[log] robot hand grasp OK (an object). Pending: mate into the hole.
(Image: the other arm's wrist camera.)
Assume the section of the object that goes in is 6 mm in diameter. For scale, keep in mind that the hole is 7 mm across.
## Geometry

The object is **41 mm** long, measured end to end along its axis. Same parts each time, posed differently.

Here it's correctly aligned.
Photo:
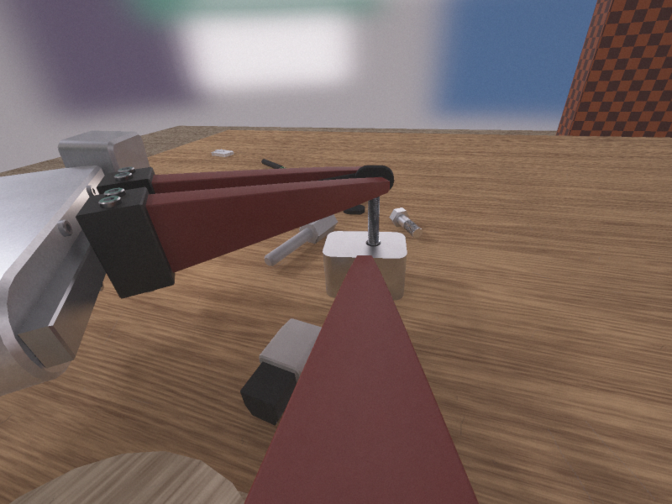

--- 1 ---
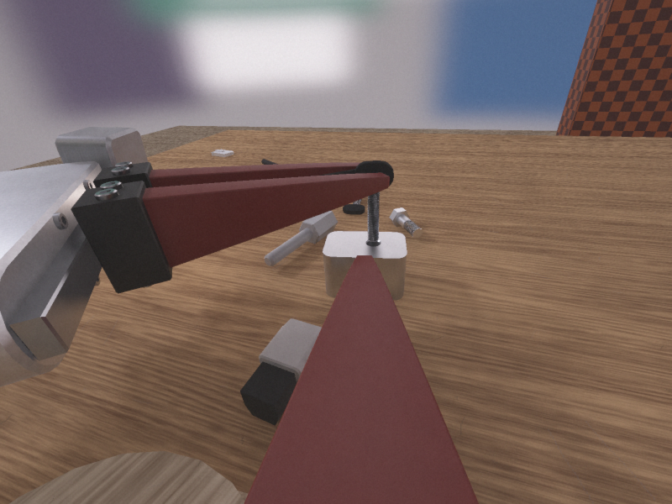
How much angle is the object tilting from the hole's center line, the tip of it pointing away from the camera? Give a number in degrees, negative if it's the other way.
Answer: 0
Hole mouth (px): (373, 242)
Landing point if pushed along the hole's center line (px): (373, 242)
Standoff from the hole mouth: 2 mm

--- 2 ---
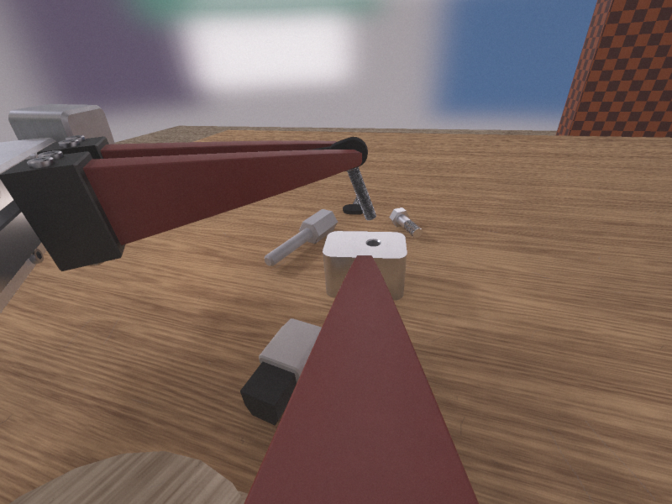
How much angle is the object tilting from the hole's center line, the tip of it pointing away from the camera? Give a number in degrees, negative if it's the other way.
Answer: 5
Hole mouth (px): (373, 242)
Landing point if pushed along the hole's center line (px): (370, 242)
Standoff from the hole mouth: 15 mm

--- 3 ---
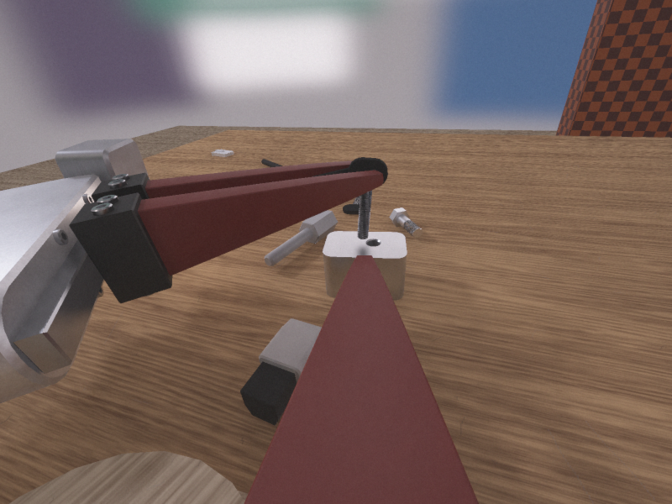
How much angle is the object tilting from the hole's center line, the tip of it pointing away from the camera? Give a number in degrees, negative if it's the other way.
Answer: -1
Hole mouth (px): (373, 242)
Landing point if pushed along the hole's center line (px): (362, 243)
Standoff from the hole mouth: 4 mm

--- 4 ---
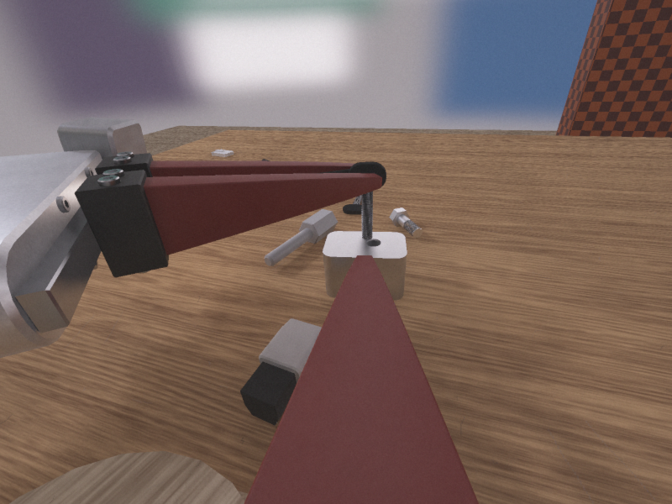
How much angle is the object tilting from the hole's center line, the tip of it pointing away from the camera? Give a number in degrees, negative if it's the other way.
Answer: 0
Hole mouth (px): (373, 242)
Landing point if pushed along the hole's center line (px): (367, 237)
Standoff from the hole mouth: 0 mm

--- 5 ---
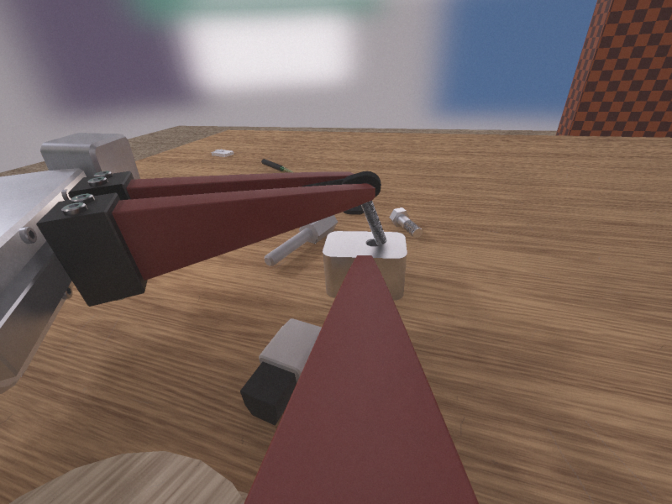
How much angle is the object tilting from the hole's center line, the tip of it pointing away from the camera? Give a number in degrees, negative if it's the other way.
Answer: 11
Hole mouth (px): (373, 242)
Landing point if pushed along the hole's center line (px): (381, 243)
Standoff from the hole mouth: 1 mm

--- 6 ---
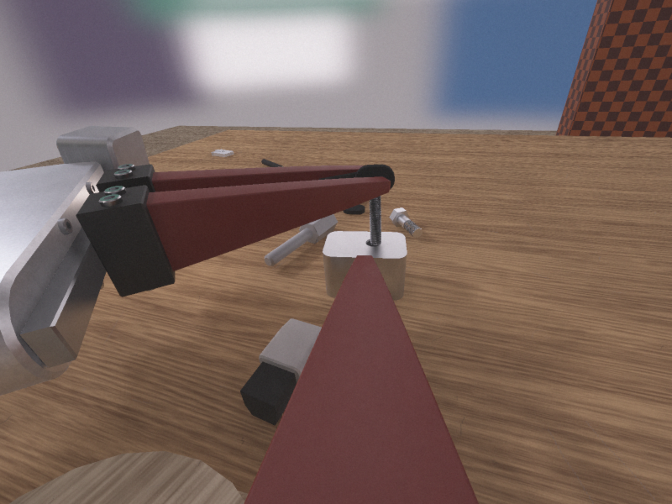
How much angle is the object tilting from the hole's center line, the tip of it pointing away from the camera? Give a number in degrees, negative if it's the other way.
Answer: -2
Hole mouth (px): (373, 242)
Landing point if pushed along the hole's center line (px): (375, 243)
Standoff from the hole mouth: 0 mm

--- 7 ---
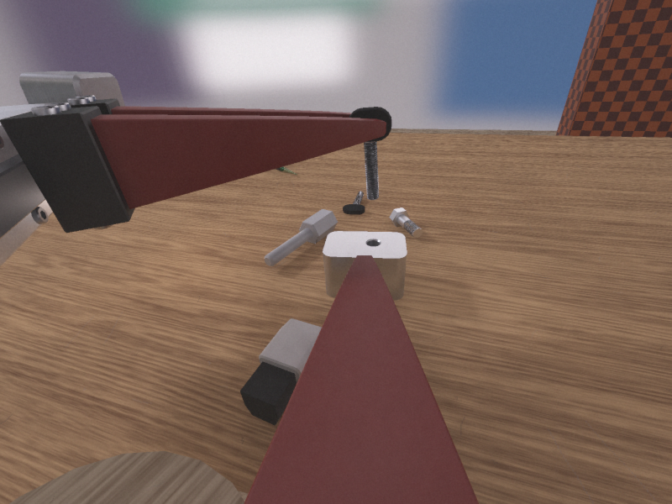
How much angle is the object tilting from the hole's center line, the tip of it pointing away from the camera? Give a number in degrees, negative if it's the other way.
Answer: 7
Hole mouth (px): (373, 242)
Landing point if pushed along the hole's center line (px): (372, 242)
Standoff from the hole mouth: 26 mm
